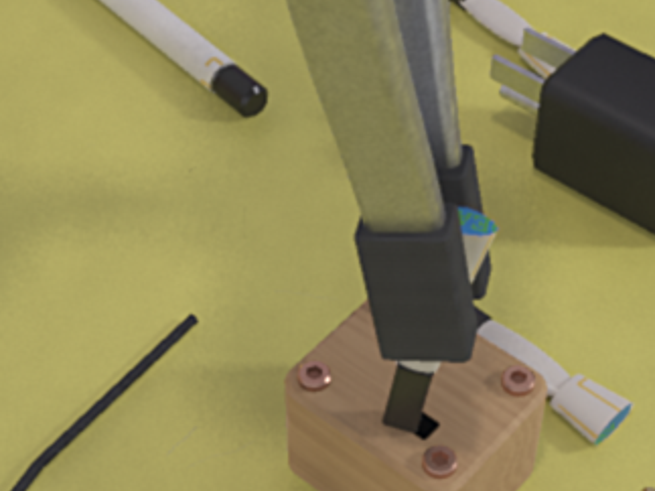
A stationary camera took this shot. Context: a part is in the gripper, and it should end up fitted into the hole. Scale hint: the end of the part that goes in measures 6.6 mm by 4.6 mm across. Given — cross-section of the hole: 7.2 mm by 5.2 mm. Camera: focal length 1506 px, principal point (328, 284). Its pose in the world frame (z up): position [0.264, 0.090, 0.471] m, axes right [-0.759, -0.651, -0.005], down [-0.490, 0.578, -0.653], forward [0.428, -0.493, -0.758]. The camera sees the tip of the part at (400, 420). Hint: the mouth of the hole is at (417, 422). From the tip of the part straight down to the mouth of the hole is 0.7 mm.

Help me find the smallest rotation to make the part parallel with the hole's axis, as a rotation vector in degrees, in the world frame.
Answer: [-8, 4, 0]

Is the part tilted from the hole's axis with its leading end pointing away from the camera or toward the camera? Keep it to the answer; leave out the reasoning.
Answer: toward

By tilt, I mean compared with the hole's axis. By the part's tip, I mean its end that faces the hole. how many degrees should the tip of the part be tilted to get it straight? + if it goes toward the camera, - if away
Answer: -4°

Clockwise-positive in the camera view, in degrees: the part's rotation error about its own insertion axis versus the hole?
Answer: -27°

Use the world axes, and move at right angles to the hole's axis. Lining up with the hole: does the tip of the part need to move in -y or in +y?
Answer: -y

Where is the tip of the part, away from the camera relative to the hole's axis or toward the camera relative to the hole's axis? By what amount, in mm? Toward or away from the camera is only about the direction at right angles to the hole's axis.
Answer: 0 mm

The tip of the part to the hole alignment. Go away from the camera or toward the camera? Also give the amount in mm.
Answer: 0 mm

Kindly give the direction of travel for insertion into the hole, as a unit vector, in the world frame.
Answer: [0.00, 0.00, -1.00]
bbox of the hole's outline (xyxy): [393, 403, 442, 441]
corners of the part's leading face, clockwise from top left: (385, 406), (420, 416), (415, 434), (380, 424)
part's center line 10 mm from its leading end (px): (410, 385)
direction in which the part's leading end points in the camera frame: [-0.14, 0.69, 0.71]
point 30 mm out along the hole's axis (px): (425, 318)
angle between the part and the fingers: 19 degrees
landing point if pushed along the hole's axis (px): (400, 422)
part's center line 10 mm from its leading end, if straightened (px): (402, 387)
